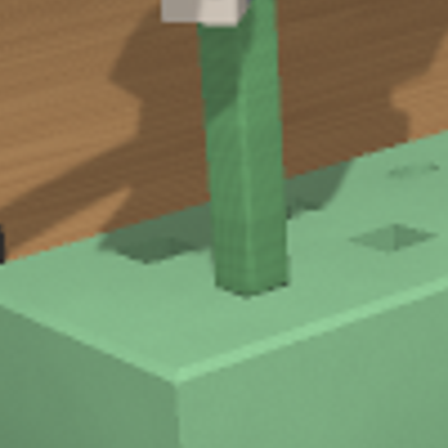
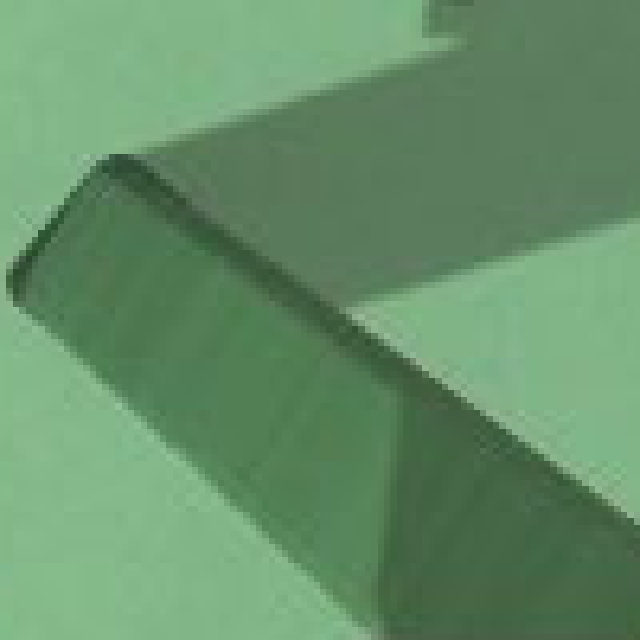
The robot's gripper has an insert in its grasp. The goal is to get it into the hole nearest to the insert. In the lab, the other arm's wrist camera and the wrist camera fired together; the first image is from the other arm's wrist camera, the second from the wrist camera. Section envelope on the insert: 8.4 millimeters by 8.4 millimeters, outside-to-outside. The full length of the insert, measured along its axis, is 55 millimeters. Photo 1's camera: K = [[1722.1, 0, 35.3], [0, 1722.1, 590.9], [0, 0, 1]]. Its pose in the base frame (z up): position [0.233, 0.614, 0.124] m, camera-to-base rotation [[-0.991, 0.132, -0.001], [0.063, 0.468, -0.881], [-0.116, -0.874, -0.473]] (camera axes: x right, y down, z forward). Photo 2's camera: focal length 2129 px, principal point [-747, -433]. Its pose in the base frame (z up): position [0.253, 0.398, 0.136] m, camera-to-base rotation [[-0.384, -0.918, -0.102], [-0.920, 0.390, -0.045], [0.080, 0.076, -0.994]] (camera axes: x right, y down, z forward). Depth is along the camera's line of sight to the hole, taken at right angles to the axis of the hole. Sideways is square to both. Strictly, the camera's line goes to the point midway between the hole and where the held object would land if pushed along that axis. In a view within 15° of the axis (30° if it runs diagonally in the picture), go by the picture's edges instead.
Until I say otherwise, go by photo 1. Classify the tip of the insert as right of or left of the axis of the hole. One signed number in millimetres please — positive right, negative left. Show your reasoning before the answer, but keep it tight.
Leading end at [252, 282], hole at [252, 283]
Gap along the axis ≈ 0.2 mm
Pushed straight in, it lands at [252, 283]
Its miss has a component of 0.5 px left
Scale that way ≈ 6.73 px/mm
Offset = 0.5 / 6.73 = 0.1 mm
So: -0.1
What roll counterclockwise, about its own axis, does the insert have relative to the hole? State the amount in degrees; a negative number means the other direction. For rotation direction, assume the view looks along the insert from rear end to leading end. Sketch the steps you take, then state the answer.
Across its leading end, its midline runs from [232, 277] to [272, 287]
Matched to the hole, that would run from [235, 276] to [269, 288]
So it's rolled about 9° counterclockwise
So: 9
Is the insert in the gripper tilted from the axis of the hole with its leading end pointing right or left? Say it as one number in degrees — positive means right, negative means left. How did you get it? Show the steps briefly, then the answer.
Leading end at [252, 282]
30 mm back along its center line: [240, 79]
If it were straight, that would be at [240, 79]
The difference has a component of 0.4 px left
At about 7.13 px/mm, that's 0.4 / 7.13 = 0.1 mm
Its rear end leans asin(0.1 / 30) = 0° that way
So: 0
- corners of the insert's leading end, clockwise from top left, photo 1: [212, 285], [251, 269], [292, 278], [253, 295]
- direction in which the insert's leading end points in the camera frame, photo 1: [0.12, 0.87, 0.47]
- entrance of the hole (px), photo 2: [123, 270]
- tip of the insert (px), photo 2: [127, 269]
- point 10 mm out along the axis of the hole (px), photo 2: [233, 361]
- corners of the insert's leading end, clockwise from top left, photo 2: [102, 155], [240, 237], [151, 382], [12, 302]
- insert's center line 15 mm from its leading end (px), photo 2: [303, 414]
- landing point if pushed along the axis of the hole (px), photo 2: [125, 268]
